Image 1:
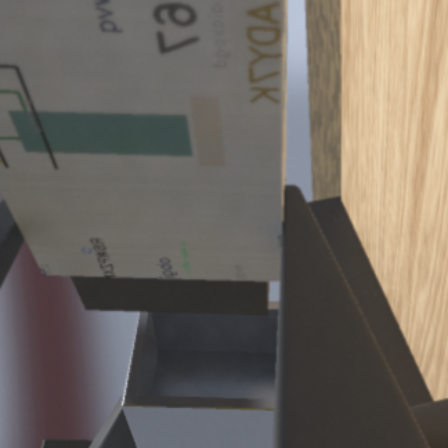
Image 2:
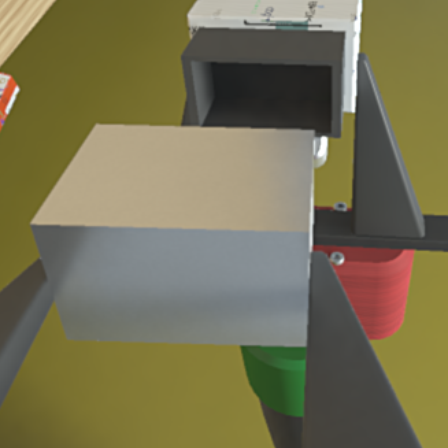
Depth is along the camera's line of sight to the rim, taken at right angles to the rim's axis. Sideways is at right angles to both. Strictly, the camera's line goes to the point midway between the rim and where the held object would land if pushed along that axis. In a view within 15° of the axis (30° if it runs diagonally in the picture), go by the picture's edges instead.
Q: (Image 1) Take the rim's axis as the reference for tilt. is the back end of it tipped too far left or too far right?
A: left
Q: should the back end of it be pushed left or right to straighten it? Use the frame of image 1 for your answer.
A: right
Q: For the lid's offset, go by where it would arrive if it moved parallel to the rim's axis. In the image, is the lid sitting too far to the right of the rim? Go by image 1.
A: Yes
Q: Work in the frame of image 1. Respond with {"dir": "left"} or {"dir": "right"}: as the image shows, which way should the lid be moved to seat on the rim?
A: {"dir": "left"}
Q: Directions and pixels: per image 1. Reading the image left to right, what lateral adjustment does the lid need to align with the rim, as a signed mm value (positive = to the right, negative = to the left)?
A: -5.5 mm
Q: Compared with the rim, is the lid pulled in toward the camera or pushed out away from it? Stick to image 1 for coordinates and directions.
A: Pulled in
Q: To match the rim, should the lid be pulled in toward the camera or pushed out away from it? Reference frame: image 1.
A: Pushed out
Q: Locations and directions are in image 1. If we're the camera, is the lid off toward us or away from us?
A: toward us
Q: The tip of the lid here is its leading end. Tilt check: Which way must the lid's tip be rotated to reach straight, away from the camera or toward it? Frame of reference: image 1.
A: The tip must be rotated 3° away from the camera.
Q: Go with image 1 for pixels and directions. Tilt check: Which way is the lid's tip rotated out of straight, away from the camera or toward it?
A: The tip is rotated 3° toward the camera.
